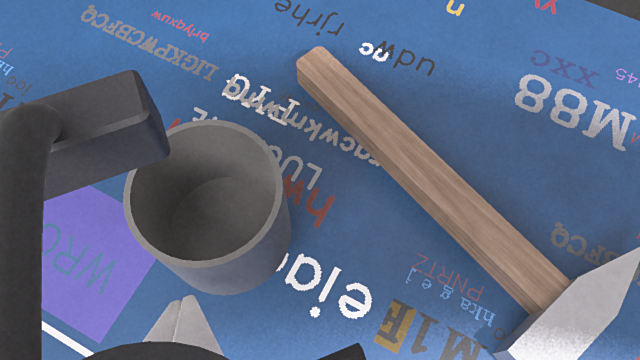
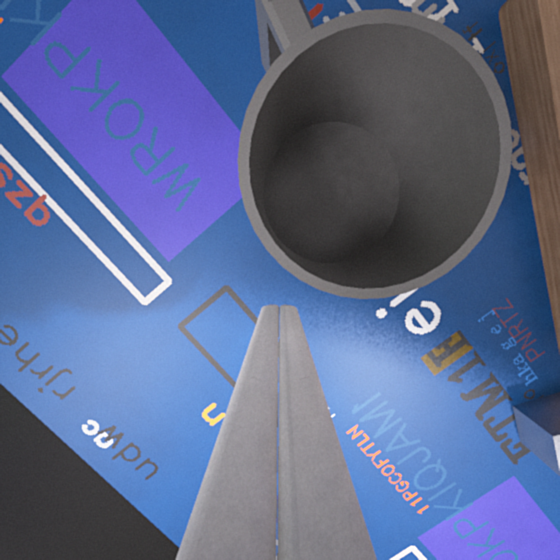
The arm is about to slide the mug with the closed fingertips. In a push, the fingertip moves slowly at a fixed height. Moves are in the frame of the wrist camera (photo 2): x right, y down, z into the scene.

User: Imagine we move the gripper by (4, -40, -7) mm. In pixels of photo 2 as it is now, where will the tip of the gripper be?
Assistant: (289, 208)

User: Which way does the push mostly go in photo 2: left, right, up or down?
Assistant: up

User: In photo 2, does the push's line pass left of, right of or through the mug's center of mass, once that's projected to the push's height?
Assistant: Left of it

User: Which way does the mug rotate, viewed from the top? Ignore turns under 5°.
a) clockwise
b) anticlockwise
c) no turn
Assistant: a
